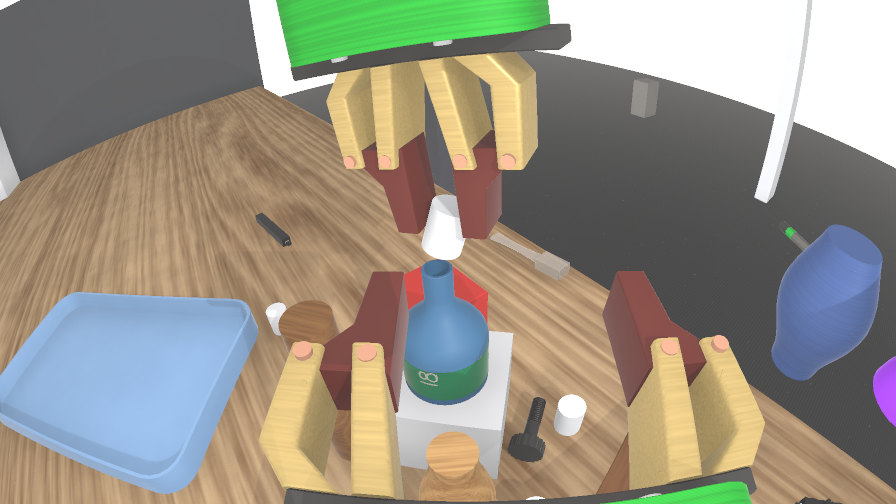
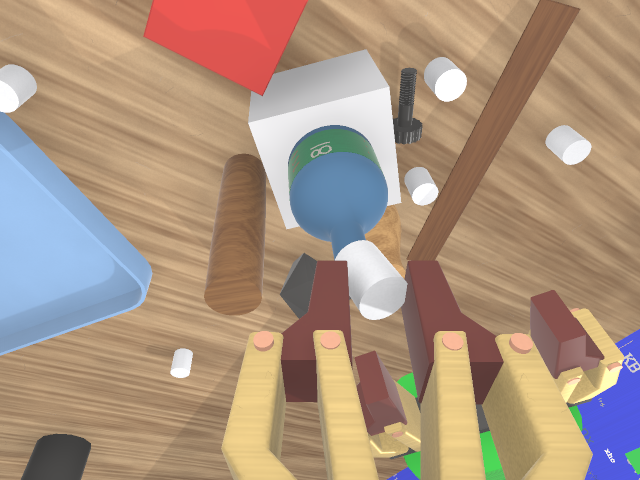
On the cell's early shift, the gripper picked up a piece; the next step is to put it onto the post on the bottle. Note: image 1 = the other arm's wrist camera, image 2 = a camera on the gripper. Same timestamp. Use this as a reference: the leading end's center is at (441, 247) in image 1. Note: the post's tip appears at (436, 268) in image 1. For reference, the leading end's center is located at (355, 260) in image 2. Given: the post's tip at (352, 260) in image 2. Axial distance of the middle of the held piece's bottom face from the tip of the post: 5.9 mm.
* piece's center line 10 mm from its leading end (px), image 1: (447, 226)
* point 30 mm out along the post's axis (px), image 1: (430, 199)
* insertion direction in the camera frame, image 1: [0.06, 0.82, 0.57]
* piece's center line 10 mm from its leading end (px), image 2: (369, 279)
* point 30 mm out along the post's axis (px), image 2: (368, 332)
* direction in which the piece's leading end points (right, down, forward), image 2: [-0.35, -0.53, 0.77]
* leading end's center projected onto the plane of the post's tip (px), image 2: (353, 248)
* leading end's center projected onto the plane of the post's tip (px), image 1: (442, 260)

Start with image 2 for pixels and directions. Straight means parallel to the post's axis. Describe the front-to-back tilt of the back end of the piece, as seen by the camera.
Leaning toward the camera

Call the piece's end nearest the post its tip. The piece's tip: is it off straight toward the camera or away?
Away, by 2°.

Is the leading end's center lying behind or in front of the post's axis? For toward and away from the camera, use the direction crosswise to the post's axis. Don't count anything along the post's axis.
in front

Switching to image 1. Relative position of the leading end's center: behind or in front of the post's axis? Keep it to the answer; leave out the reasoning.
behind
